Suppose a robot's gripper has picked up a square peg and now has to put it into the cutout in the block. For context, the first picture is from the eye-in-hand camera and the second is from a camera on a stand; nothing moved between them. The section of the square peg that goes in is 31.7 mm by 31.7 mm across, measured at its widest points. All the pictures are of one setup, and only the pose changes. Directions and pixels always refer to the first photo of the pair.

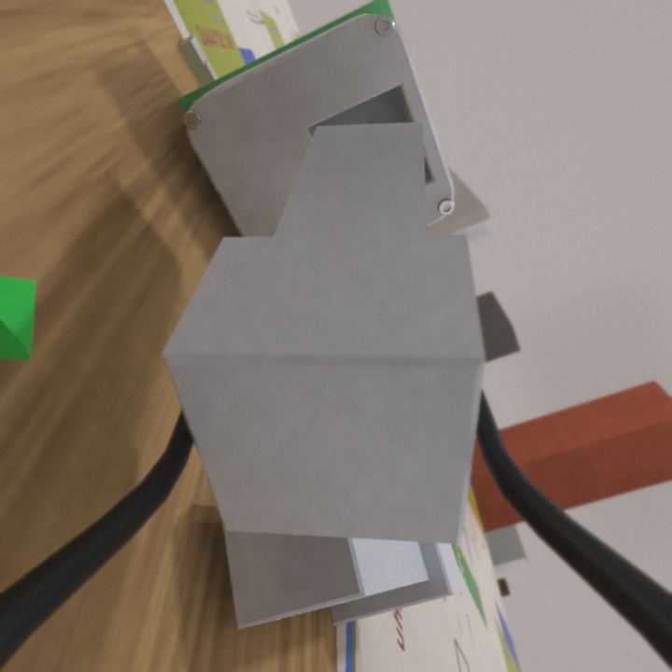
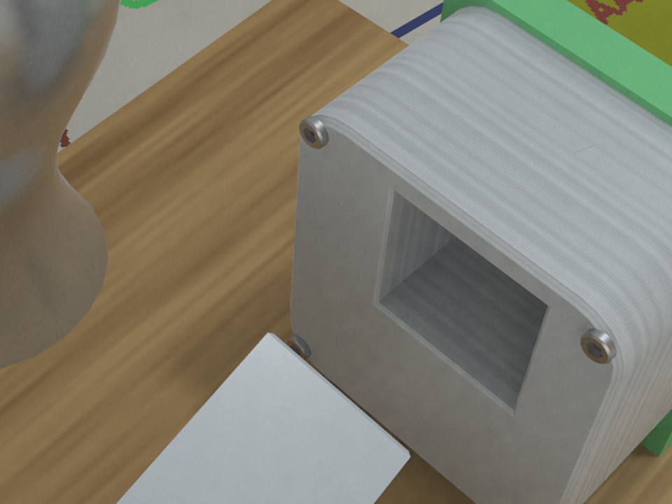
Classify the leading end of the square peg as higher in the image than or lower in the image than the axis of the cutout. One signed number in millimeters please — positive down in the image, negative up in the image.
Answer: -1.5
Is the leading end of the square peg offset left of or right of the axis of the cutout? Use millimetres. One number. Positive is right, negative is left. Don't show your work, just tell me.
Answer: -2.1
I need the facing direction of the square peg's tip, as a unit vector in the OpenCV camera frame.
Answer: [0.11, -0.63, 0.77]

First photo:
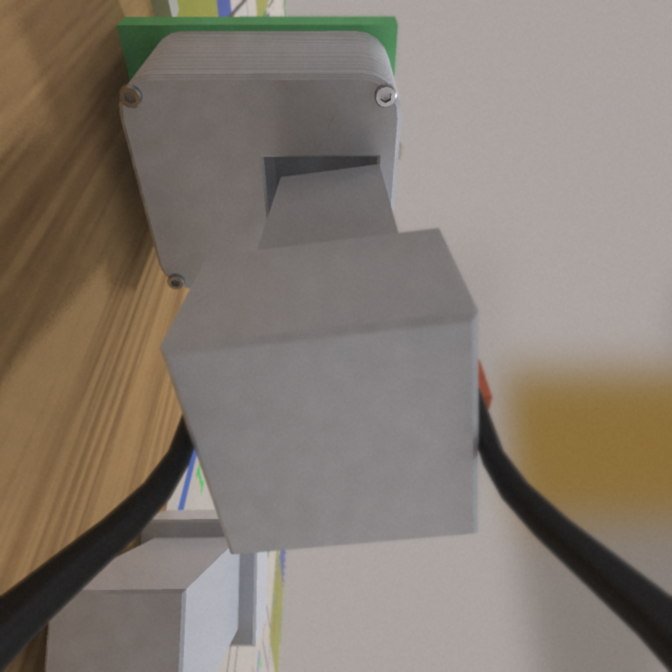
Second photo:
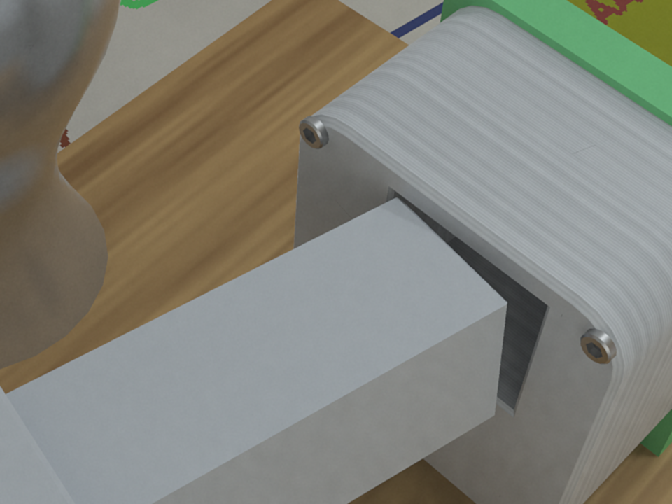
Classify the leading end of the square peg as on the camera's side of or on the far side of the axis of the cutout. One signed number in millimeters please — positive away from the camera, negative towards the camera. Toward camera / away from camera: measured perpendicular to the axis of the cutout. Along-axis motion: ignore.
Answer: 1.3
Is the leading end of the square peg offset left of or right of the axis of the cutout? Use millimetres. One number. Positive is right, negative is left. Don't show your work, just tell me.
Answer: 4.9
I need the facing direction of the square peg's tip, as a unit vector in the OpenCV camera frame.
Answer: [0.00, -0.51, 0.86]

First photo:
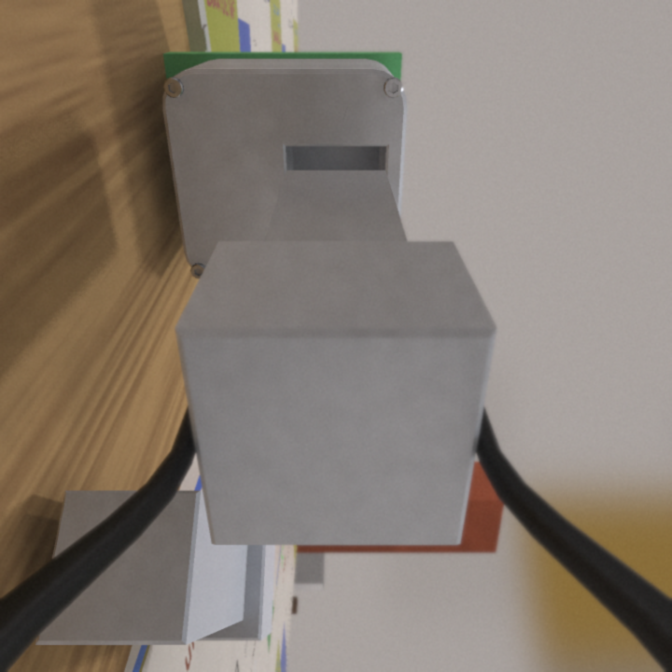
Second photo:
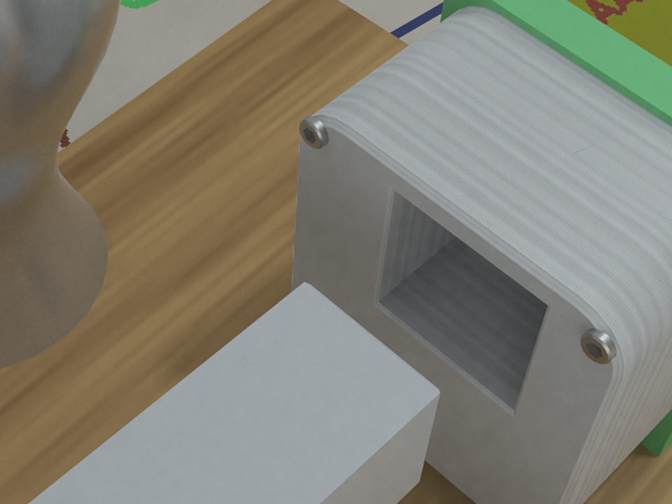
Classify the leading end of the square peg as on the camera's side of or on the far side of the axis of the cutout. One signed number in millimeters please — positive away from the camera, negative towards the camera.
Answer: 0.0
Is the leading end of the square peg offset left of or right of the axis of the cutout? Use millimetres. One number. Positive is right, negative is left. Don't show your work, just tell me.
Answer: 0.0
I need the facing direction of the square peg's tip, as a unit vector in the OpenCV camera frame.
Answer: [0.00, -0.51, 0.86]
